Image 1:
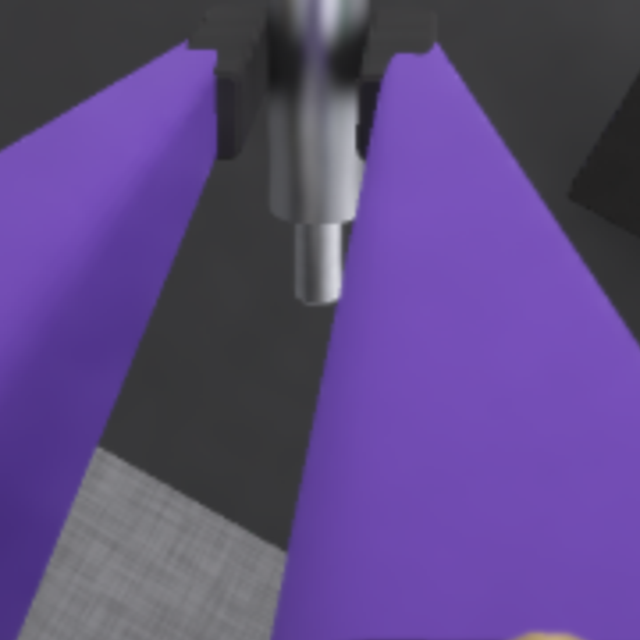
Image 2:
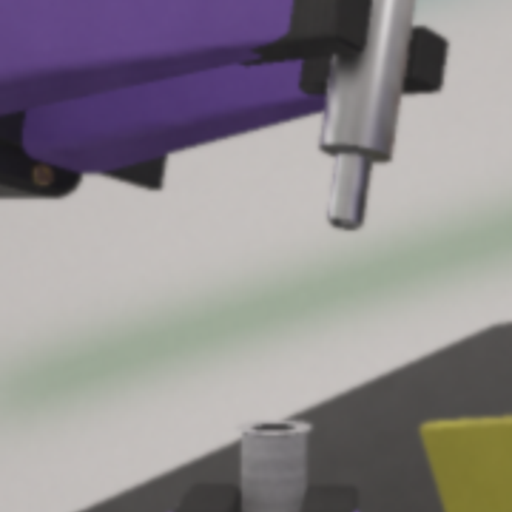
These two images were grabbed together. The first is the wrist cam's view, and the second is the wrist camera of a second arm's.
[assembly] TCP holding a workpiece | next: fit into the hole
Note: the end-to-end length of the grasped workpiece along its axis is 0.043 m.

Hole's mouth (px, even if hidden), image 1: (409, 534)
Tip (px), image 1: (319, 298)
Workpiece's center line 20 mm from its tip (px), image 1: (319, 126)
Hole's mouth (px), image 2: (273, 427)
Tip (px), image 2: (344, 227)
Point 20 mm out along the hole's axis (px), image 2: (272, 281)
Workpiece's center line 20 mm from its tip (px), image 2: (364, 93)
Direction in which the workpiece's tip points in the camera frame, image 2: [-0.15, 0.99, -0.03]
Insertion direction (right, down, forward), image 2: [-0.01, 0.99, 0.13]
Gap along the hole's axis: 27 mm
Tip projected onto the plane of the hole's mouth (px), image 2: (344, 410)
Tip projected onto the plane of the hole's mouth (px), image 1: (267, 514)

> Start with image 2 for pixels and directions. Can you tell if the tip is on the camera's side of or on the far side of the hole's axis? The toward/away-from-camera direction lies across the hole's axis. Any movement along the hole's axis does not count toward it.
Far side

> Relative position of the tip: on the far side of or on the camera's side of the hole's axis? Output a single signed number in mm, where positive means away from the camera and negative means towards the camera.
+13

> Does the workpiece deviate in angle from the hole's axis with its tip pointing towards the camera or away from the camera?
Towards

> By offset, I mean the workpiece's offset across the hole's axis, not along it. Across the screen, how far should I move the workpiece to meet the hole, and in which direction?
10 mm to the left

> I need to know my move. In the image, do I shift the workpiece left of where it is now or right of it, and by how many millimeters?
Left of it, 10 mm

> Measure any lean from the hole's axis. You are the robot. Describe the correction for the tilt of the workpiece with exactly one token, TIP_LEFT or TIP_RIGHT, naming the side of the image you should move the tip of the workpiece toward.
TIP_RIGHT

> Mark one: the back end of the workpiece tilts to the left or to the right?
right

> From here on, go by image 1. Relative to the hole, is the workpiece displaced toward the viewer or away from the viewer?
Toward the viewer

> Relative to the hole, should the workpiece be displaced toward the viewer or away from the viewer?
Away from the viewer

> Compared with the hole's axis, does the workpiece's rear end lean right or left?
Left
